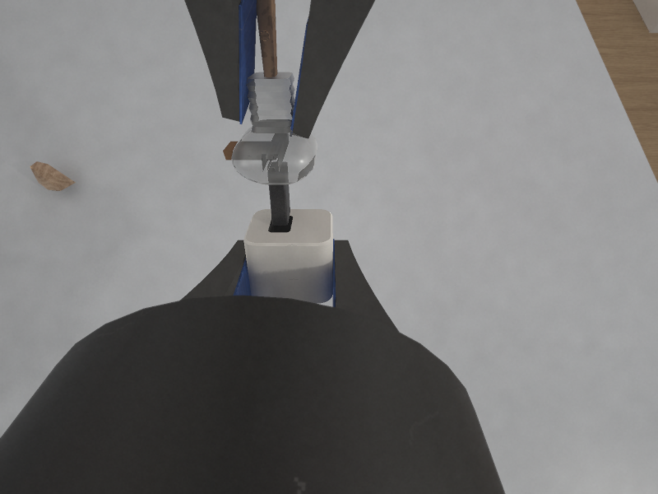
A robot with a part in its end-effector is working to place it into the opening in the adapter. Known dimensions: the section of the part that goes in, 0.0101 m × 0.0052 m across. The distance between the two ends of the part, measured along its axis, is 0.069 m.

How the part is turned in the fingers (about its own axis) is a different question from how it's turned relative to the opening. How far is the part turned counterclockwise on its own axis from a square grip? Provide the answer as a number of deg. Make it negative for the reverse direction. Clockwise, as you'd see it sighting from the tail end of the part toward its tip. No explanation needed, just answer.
+0.9
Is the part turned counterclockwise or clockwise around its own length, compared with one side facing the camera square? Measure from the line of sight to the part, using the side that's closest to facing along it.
clockwise
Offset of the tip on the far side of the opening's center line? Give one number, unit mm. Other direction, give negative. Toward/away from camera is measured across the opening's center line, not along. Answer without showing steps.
+3
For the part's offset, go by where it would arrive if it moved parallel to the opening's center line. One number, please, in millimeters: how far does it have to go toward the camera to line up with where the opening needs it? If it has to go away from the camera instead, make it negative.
+3 mm
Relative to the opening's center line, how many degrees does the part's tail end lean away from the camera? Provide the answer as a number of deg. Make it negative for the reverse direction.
-0.2
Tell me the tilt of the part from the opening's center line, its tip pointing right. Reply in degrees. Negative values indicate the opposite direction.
0.0
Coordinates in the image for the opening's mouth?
(280, 223)
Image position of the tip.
(281, 218)
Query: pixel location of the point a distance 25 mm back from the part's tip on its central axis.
(276, 144)
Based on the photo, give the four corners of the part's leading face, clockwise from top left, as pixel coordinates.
(276, 212), (290, 212), (287, 225), (272, 225)
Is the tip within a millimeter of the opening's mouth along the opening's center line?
yes
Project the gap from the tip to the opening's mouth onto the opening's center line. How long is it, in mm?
0 mm
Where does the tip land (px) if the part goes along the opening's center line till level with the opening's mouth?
(281, 219)
